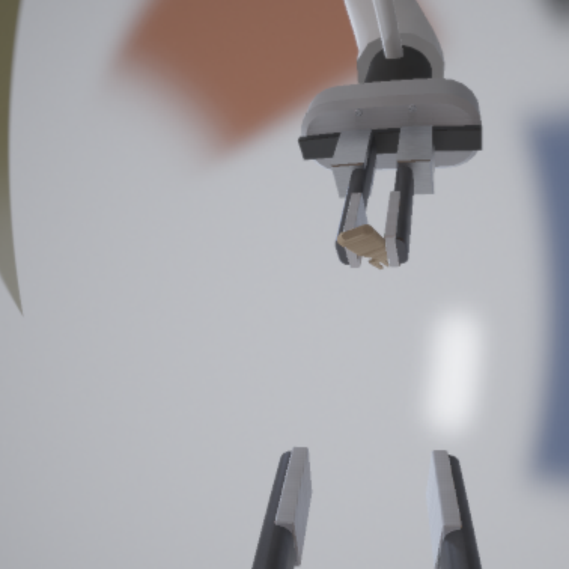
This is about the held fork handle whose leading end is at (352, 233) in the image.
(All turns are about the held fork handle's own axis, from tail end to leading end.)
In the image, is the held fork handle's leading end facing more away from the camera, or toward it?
toward
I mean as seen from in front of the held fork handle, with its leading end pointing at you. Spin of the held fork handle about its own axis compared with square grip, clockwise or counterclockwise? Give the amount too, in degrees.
counterclockwise, 18°
